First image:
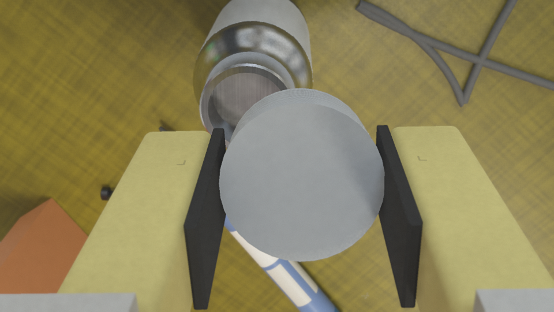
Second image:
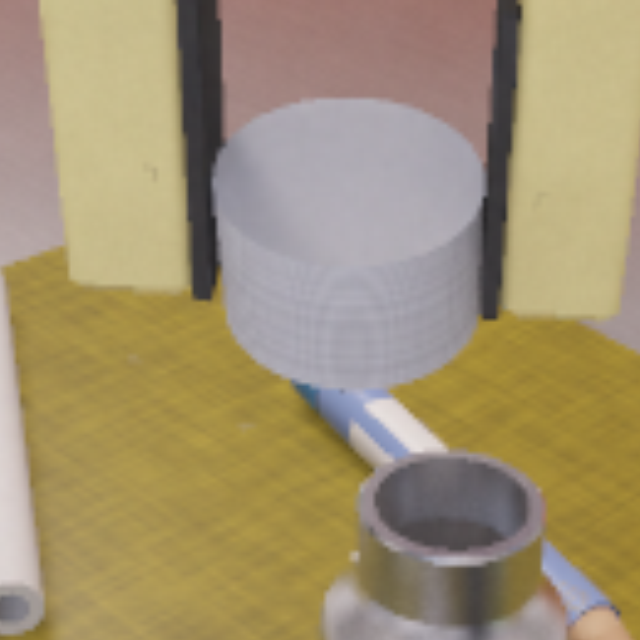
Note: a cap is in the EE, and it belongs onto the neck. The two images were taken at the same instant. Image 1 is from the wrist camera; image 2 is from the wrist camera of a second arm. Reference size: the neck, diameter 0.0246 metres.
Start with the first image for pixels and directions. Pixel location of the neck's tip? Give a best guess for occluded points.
[247, 110]
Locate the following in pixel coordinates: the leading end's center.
[299, 158]
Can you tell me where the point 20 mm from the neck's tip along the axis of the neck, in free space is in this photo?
[240, 144]
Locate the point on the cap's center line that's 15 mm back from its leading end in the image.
[301, 180]
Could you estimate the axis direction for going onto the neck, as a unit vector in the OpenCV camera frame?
[0.02, -0.44, 0.90]
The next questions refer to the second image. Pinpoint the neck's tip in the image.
[452, 502]
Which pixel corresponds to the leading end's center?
[353, 304]
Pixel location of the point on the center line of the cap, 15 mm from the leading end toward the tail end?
[350, 199]
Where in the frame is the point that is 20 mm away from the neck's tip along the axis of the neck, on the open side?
[460, 369]
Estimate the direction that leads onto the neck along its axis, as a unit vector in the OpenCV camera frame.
[-0.09, 0.76, 0.65]
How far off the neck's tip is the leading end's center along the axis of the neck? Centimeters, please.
2.82 cm
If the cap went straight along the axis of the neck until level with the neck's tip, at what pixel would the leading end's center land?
[351, 498]
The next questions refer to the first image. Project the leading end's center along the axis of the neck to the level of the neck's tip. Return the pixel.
[298, 108]
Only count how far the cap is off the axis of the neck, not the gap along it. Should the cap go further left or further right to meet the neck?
left
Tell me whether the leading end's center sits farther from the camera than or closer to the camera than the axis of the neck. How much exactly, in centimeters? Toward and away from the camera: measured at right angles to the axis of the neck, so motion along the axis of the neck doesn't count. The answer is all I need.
closer, 0.18 cm
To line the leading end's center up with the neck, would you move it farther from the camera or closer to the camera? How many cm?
farther, 0.18 cm
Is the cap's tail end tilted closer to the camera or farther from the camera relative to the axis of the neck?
closer
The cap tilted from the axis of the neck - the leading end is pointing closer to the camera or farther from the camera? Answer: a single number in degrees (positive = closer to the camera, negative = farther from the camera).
-11
